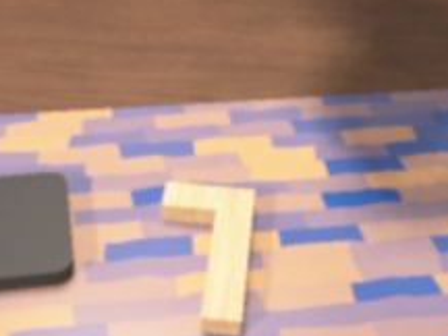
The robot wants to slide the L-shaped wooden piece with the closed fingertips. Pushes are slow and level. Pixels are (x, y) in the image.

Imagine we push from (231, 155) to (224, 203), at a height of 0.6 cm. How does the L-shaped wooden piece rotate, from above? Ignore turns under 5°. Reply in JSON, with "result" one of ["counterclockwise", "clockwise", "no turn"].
{"result": "no turn"}
